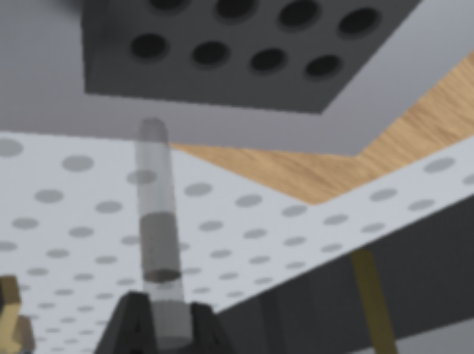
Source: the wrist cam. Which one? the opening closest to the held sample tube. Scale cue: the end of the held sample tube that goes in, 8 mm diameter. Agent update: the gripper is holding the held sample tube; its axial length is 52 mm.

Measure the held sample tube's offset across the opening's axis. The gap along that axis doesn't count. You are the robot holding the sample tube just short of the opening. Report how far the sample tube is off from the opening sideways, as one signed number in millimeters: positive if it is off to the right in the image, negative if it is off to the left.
-1.4 mm

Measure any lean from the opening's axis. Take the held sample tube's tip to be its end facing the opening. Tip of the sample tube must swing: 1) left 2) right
1

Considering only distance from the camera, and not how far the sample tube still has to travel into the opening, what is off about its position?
It is too far from the camera

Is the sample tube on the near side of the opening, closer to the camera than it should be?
No

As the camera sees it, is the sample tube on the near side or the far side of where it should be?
the far side
